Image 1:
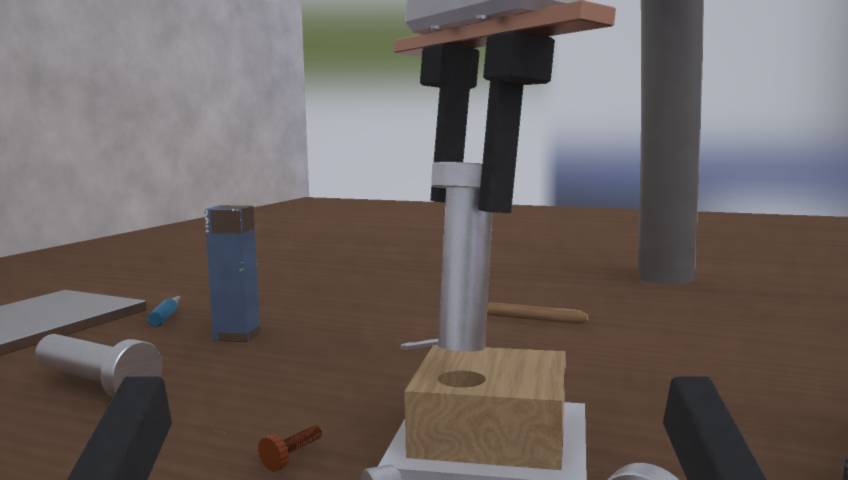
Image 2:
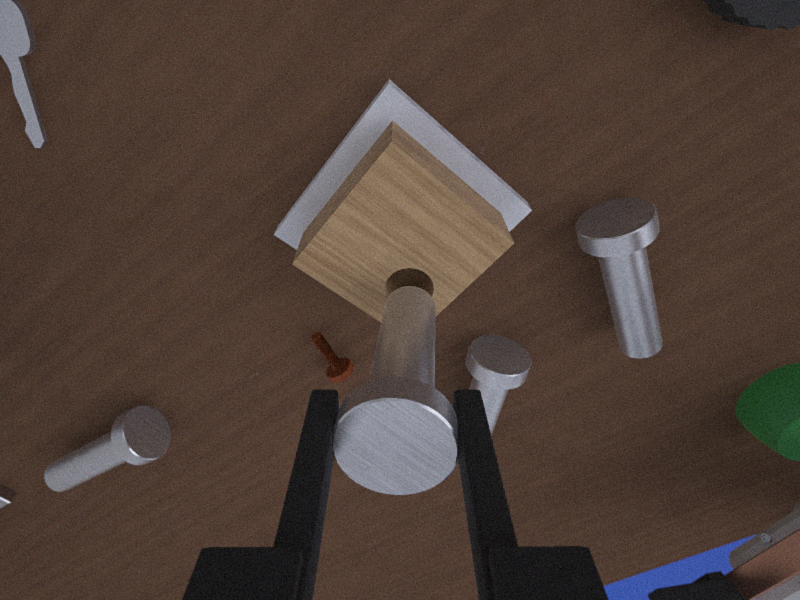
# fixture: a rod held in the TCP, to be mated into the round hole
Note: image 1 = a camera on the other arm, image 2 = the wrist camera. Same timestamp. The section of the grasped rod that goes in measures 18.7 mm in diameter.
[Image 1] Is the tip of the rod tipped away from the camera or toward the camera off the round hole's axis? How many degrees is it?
toward, 7 degrees

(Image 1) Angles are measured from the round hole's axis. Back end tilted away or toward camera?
away

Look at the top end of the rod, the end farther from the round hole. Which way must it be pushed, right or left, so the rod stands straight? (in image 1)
Left
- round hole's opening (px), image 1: (461, 378)
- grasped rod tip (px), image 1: (461, 346)
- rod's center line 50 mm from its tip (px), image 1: (468, 220)
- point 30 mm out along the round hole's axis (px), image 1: (461, 305)
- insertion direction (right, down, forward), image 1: [0.02, 0.99, 0.17]
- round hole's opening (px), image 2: (409, 289)
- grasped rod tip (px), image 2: (410, 308)
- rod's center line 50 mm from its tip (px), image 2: (400, 393)
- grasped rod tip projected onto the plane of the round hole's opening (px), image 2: (409, 289)
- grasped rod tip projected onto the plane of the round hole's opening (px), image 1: (461, 378)
